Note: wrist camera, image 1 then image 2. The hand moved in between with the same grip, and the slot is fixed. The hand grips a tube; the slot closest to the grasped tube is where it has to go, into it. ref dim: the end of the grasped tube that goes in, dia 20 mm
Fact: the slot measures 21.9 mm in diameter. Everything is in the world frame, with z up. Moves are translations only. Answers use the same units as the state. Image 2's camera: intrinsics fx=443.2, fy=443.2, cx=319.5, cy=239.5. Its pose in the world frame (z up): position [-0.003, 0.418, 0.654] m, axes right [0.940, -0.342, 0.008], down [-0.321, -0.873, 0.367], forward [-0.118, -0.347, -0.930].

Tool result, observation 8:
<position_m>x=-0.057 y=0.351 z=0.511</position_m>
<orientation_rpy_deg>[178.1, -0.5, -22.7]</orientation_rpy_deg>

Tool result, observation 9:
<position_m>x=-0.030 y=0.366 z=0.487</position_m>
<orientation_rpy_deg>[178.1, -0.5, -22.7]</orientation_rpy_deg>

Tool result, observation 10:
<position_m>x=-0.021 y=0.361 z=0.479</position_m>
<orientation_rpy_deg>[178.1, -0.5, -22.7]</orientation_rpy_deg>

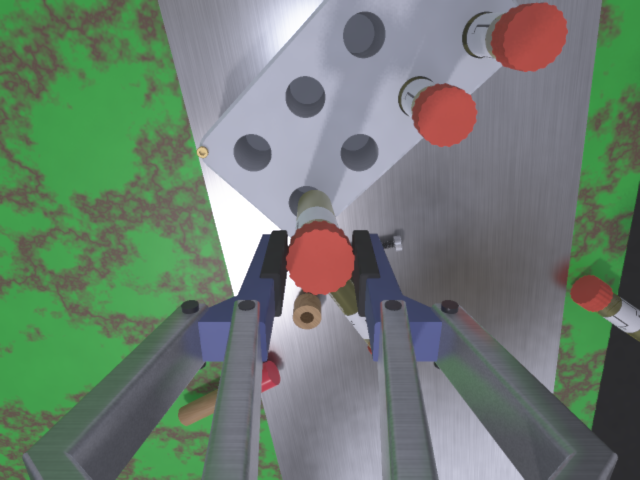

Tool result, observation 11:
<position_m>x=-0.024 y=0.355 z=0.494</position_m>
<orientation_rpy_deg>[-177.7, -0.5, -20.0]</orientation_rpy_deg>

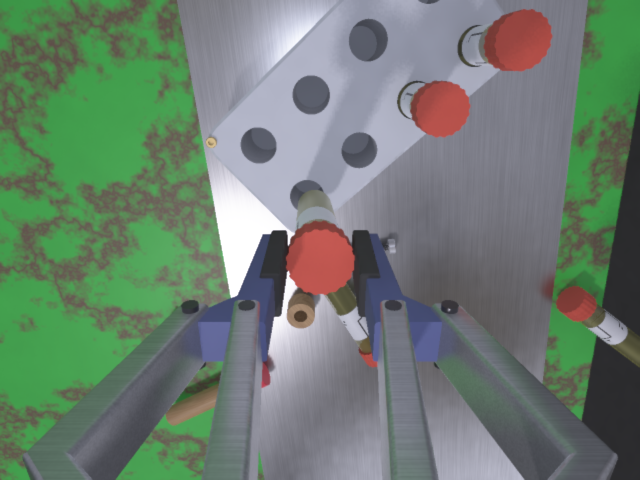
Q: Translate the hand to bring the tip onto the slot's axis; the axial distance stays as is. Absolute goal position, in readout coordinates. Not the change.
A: x=-0.028 y=0.357 z=0.494
